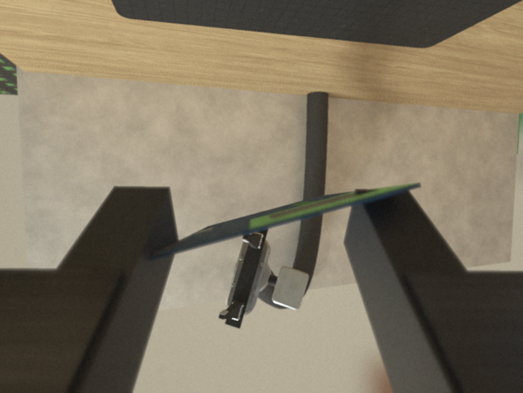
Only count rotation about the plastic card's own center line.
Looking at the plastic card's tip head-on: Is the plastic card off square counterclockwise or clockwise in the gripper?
Clockwise
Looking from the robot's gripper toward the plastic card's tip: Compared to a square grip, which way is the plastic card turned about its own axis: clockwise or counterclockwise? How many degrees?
16 deg counterclockwise
